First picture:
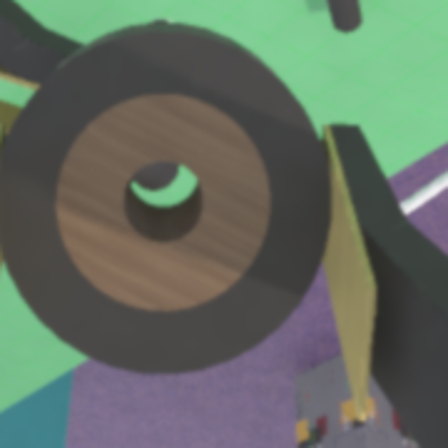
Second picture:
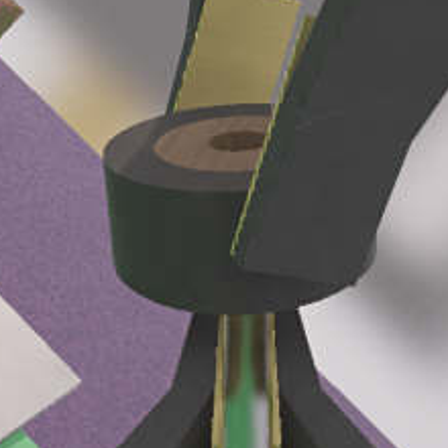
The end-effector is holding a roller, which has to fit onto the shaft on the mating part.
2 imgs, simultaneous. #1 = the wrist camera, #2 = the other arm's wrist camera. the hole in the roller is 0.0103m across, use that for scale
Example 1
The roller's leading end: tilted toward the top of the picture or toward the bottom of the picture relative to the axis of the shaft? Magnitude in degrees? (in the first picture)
Down, 3 deg
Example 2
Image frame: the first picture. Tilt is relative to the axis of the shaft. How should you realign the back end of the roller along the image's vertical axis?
Tilt it down
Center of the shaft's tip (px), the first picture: [153, 165]
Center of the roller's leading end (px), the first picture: [163, 170]
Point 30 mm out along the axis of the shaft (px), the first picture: [150, 229]
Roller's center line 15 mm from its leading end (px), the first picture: [163, 193]
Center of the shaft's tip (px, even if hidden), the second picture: [246, 266]
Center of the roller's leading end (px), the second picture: [245, 251]
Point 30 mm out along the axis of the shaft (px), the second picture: [247, 92]
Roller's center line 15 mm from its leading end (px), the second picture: [240, 166]
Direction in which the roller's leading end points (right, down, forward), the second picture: [0.05, 0.96, 0.27]
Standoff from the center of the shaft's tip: 2.2 mm
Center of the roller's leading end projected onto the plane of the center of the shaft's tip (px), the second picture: [245, 262]
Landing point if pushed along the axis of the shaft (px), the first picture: [163, 166]
